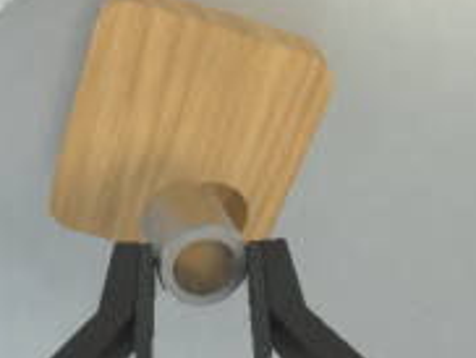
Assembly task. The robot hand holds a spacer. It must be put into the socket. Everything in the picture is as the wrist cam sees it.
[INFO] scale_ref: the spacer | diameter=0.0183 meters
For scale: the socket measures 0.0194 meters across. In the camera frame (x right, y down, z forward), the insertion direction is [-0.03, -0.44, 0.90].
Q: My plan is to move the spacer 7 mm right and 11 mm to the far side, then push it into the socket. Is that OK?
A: Not yet. Tilt the spacer's tail end 11° left and 9° to the far side, pivoting on its leading end. Then make that move, and push it straight in.
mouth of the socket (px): (210, 215)
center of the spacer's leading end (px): (182, 219)
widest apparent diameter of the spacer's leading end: 82 px
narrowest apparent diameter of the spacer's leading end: 73 px
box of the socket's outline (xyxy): [172, 181, 249, 246]
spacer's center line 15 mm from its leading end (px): (196, 249)
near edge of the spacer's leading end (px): (180, 181)
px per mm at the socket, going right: 4.0
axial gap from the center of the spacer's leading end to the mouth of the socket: 18 mm
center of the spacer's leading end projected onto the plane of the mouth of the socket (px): (183, 177)
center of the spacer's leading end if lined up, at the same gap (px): (212, 258)
